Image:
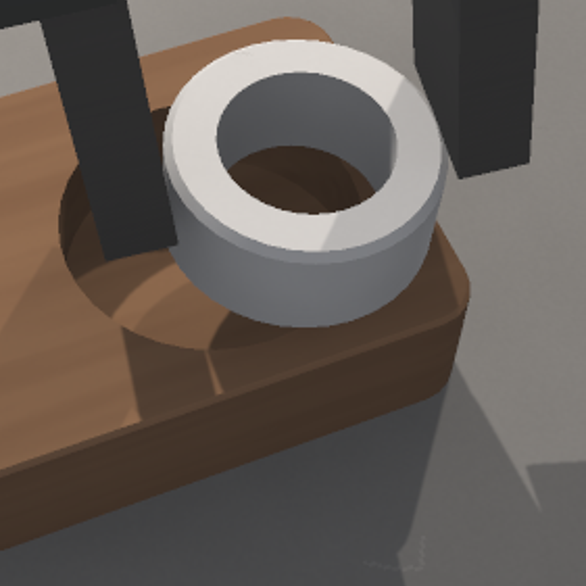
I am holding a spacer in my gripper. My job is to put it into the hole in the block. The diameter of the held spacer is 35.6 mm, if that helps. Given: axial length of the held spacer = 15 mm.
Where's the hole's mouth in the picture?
(211, 219)

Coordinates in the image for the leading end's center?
(296, 212)

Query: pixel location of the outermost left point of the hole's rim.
(59, 211)

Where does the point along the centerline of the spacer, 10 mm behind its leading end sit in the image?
(303, 165)

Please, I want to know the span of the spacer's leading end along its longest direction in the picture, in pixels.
271

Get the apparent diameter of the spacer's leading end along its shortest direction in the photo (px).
216

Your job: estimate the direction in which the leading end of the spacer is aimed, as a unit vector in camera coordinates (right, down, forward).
[-0.07, 0.58, 0.81]

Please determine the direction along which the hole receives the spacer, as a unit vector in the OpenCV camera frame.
[-0.03, 0.58, 0.82]

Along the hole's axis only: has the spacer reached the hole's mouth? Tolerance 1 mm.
Yes

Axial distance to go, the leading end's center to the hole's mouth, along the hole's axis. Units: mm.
0.8 mm

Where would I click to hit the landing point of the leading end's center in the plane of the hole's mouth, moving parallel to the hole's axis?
(296, 216)

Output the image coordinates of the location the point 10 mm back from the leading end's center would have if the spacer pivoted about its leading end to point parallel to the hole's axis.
(300, 166)

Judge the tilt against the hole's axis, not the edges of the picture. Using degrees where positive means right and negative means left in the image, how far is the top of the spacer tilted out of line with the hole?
2.1°

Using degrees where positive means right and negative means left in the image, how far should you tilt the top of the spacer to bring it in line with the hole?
-2.1°

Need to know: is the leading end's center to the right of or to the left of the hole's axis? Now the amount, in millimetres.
11.1 mm right

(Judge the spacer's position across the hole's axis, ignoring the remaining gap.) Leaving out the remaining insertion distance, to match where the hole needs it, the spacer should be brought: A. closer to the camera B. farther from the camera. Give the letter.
A

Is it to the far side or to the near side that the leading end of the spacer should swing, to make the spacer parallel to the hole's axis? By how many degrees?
0.6 degrees to the far side

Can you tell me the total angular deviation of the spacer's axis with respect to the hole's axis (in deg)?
2.1
